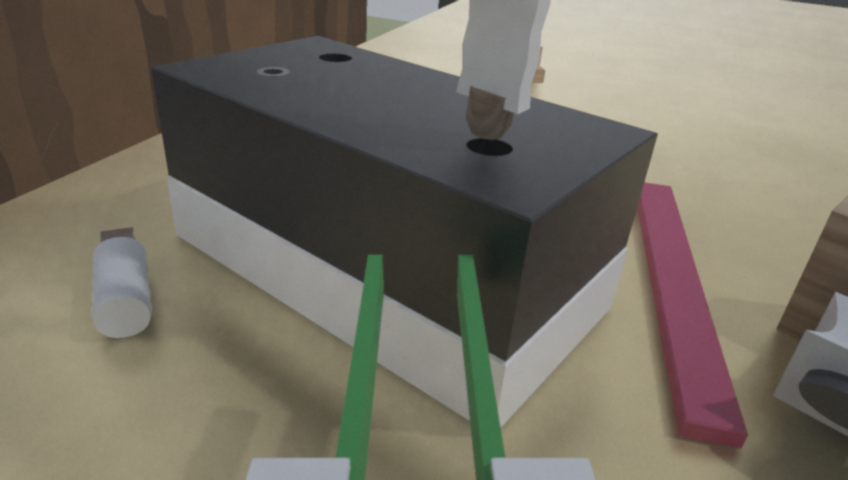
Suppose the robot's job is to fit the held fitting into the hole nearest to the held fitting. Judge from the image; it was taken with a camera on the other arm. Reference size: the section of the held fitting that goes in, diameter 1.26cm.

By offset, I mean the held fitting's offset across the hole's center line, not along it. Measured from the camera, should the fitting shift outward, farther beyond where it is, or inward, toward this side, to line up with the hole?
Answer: Inward
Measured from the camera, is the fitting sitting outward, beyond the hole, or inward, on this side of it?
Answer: Outward
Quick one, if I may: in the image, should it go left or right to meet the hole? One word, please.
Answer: right
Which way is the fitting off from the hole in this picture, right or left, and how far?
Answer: Left, 1.2 mm
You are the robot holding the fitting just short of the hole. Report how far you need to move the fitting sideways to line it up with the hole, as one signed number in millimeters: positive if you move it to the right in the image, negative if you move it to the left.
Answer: +1.2 mm
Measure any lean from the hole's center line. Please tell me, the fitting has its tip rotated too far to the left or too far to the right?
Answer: Too far to the left.
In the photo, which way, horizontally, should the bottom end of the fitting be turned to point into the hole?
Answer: Right
